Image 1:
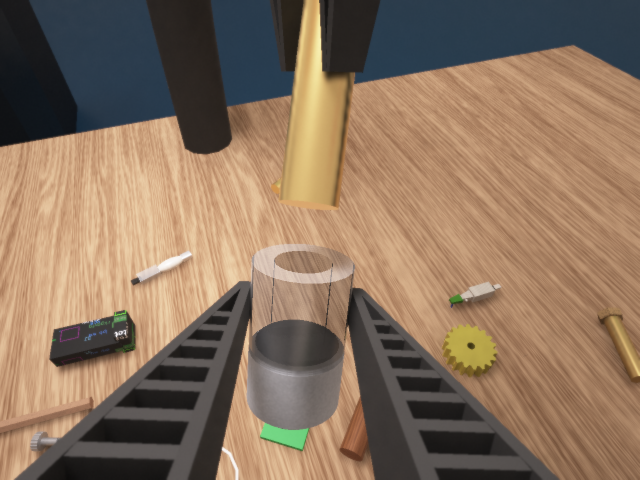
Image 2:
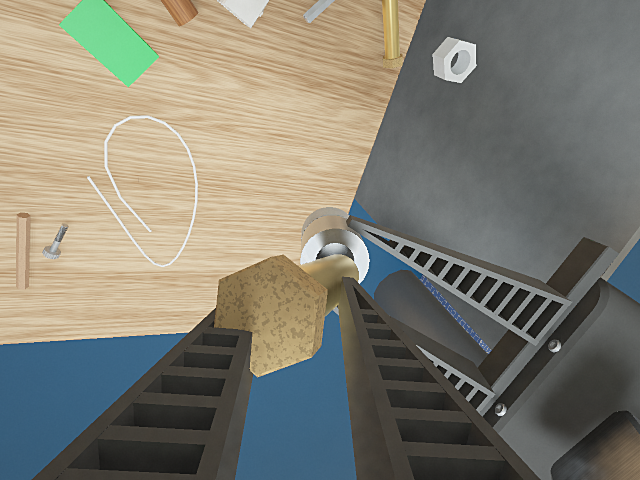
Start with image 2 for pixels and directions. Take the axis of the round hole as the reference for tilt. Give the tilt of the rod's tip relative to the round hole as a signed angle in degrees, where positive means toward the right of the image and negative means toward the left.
+12°

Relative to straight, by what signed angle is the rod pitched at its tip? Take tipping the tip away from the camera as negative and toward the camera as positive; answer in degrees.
-17°

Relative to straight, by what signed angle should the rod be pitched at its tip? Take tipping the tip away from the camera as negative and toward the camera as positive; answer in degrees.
+17°

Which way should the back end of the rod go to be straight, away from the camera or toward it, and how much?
Away from the camera, 17 degrees.
